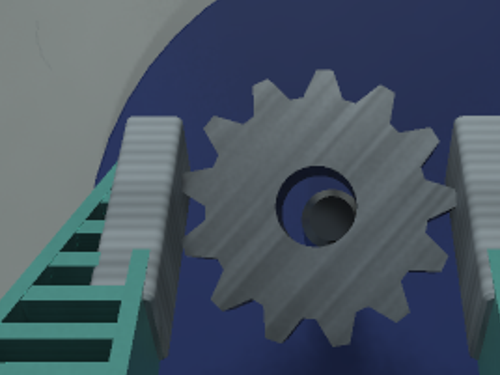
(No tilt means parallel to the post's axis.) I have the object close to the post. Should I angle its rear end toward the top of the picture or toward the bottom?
Top
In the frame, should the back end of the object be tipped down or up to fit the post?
up
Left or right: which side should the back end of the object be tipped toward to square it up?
Right
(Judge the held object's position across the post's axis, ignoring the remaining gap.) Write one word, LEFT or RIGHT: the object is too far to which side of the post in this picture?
LEFT
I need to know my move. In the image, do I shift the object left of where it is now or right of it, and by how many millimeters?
Right of it, 2.0 mm
